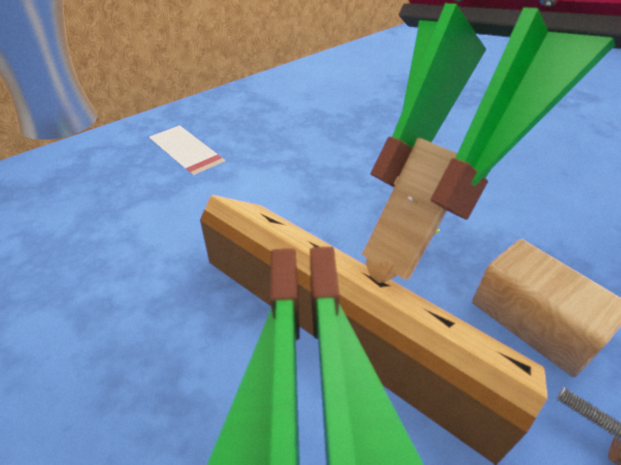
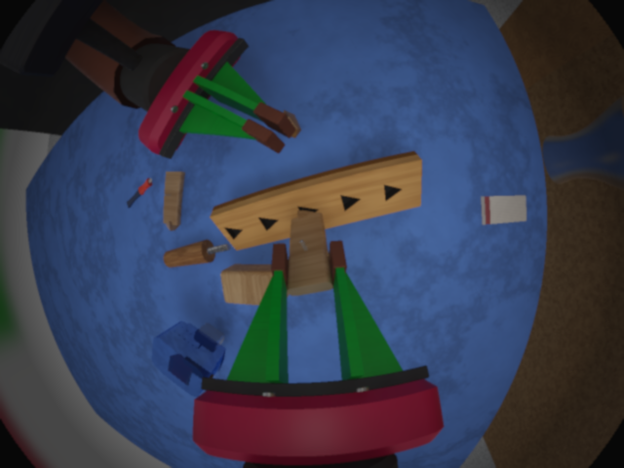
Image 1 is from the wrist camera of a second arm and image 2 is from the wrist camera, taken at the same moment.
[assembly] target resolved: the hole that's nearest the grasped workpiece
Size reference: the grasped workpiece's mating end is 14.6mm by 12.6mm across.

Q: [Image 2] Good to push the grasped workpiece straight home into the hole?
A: Yes. It's lined up and straight, so guide it straight in.
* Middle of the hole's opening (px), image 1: (377, 281)
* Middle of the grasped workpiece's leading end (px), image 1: (377, 280)
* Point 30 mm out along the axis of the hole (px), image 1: (410, 216)
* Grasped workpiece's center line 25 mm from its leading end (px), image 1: (405, 226)
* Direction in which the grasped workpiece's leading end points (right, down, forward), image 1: [-0.43, 0.89, 0.15]
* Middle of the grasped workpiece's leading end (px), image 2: (306, 213)
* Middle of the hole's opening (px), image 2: (306, 212)
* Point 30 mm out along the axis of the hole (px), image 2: (308, 246)
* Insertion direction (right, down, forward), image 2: [-0.04, -0.73, 0.69]
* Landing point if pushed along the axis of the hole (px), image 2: (306, 212)
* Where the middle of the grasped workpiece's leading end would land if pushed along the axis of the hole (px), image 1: (377, 281)

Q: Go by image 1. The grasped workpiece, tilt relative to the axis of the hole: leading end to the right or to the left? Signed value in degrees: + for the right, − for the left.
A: -0.3
